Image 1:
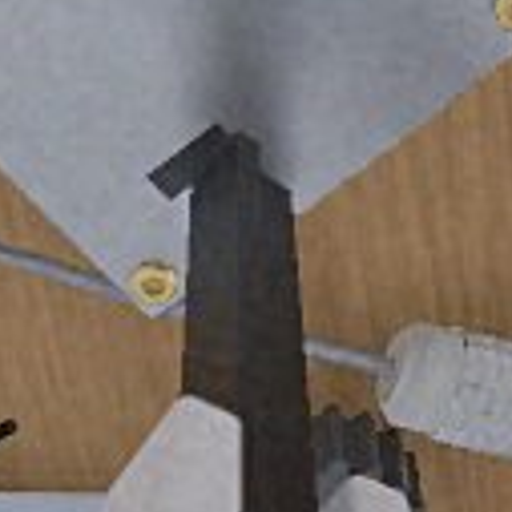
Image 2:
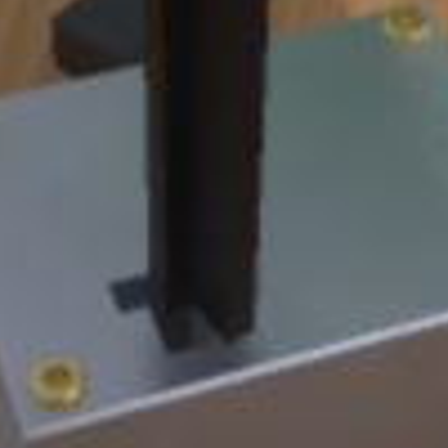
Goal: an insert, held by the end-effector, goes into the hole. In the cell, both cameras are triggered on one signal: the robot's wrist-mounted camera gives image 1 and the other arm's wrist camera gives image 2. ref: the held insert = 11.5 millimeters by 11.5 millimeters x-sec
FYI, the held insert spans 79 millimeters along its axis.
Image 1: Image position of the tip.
[248, 181]
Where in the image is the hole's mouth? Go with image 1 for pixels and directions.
[212, 181]
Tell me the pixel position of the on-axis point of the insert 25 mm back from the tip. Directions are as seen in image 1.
[250, 273]
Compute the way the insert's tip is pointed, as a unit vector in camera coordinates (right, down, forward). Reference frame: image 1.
[-0.01, -0.26, 0.96]
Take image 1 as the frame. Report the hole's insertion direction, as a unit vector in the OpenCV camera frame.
[-0.01, -0.26, 0.96]
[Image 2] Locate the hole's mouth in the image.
[173, 309]
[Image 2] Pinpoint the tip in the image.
[213, 307]
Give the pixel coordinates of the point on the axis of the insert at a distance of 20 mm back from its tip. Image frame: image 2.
[215, 198]
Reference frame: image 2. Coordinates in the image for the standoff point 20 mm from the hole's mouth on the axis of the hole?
[172, 200]
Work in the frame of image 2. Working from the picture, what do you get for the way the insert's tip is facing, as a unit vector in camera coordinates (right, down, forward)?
[-0.05, 0.71, 0.70]
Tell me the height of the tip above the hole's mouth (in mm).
1.6 mm
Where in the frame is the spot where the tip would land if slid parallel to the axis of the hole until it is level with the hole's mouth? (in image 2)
[213, 315]
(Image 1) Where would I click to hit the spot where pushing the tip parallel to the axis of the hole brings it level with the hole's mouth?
[248, 176]
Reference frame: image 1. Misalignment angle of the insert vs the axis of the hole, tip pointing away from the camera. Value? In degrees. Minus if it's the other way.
0
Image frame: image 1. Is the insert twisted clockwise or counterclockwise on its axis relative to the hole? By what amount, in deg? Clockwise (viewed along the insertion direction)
counterclockwise, 16°
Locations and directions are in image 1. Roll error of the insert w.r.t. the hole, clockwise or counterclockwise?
counterclockwise
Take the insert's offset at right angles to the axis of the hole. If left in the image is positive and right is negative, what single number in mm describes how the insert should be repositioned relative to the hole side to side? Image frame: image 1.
+5.0 mm
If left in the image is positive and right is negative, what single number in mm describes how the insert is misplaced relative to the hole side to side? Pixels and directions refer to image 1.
-5.0 mm
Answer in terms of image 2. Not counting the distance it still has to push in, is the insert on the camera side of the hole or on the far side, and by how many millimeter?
On the camera side, 1.1 mm.
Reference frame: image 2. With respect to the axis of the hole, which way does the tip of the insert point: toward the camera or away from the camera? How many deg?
0°
